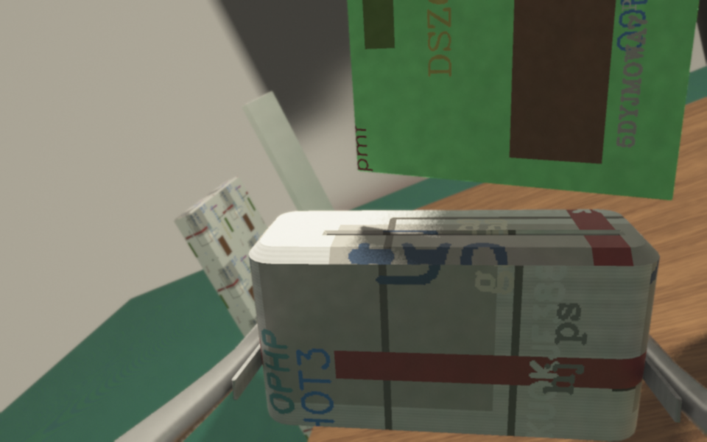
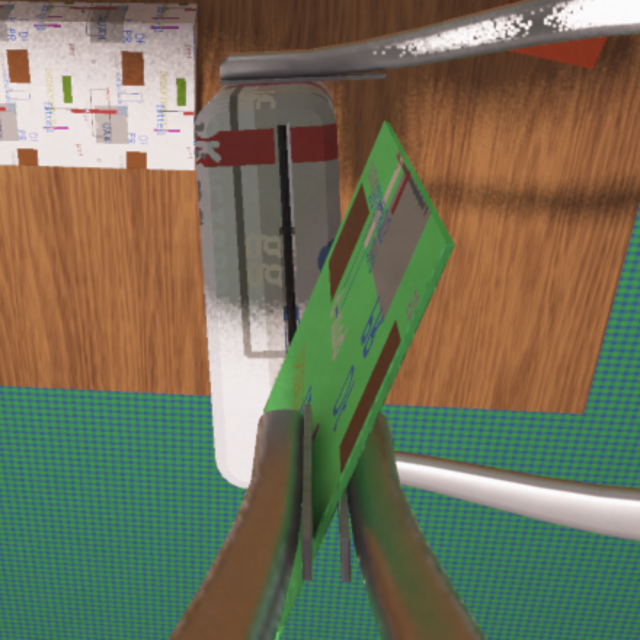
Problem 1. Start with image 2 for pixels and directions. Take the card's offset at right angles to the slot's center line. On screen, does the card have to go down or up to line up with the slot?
Down

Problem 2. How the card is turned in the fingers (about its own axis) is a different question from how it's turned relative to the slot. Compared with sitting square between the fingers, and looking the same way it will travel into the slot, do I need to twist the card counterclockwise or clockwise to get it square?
counterclockwise

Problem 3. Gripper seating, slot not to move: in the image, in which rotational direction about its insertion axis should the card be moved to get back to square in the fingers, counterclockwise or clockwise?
Counterclockwise

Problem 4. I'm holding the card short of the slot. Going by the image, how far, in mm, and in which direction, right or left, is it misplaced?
6.0 mm, right

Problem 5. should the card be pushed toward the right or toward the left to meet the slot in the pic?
toward the left

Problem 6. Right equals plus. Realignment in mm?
-6.0 mm

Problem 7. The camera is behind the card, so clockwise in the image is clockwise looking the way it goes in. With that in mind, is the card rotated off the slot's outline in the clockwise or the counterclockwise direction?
It's rotated off in the clockwise direction.
